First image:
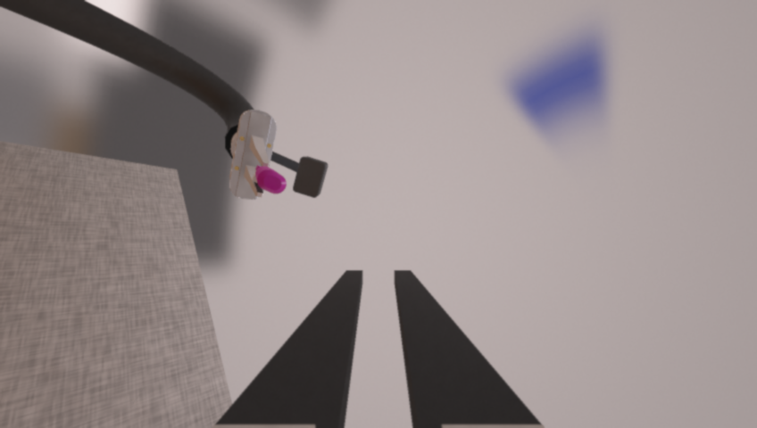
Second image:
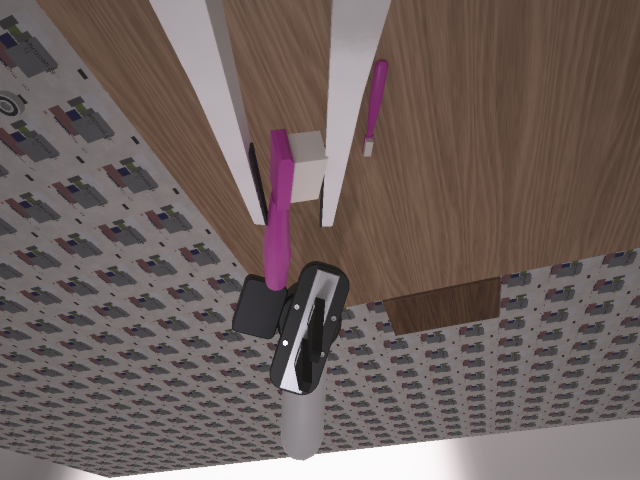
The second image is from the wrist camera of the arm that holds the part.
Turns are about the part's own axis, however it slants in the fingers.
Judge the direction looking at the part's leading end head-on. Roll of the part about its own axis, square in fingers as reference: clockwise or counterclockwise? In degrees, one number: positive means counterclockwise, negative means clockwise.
-15
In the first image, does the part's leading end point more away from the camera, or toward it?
Toward
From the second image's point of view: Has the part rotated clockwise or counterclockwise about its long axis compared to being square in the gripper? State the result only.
Counterclockwise
